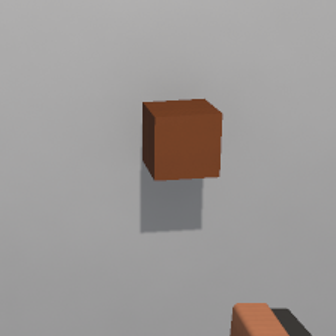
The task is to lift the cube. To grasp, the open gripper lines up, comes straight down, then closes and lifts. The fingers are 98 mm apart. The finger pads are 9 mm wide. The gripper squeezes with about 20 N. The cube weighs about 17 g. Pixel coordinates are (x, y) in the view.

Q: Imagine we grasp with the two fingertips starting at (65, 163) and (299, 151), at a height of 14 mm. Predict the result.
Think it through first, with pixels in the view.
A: Way in: clear.
The fingers overlap it by 12 mm from their tips.
Width at the pads: 25 mm
Once gripped, the pads press on it head-on.
Weight: about 17 g
Center of mass: (180, 138), 8 mm horizontally from the middle of where it's gripped
The pads can hold that.
Answer: It's held firmly, and lifts cleanly.
